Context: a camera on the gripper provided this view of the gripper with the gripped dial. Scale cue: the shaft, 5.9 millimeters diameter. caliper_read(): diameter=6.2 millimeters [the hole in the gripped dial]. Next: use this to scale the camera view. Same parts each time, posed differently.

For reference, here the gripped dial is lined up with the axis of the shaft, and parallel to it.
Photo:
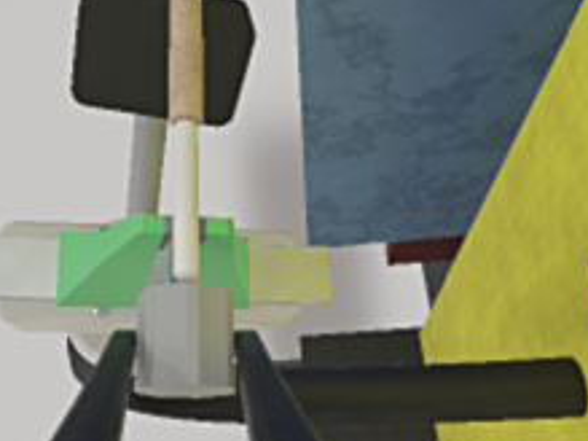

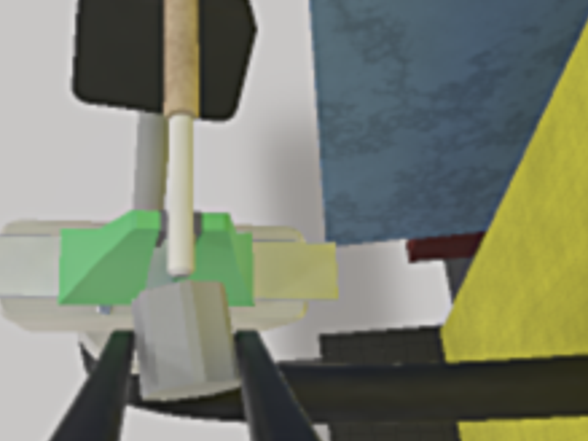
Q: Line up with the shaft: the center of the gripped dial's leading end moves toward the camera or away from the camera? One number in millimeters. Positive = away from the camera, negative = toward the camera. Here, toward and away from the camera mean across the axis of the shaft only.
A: -2.6

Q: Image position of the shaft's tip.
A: (181, 276)

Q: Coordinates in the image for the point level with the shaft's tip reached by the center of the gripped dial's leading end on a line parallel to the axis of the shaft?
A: (179, 279)

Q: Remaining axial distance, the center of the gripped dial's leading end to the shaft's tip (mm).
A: 3.6 mm
